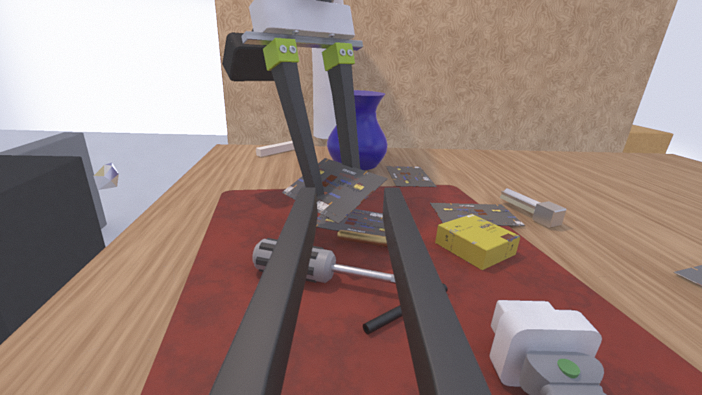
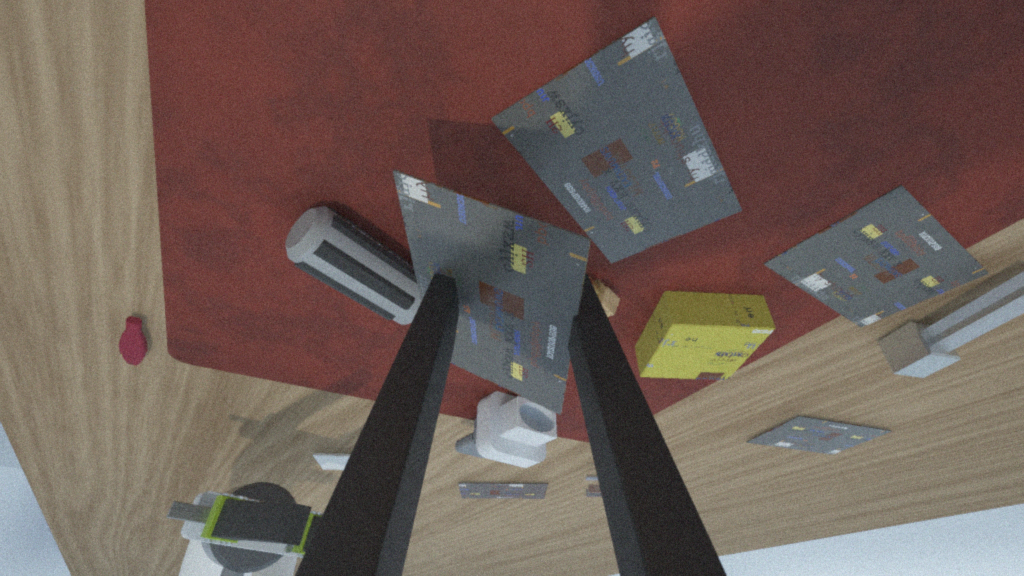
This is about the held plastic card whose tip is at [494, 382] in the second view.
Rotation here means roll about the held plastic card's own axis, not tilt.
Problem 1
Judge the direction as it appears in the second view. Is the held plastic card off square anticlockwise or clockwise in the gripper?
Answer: clockwise
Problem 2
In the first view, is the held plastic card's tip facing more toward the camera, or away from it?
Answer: toward
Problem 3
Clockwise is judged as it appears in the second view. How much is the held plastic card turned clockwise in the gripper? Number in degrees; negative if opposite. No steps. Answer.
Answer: 28
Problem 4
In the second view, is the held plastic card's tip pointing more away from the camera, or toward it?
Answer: away
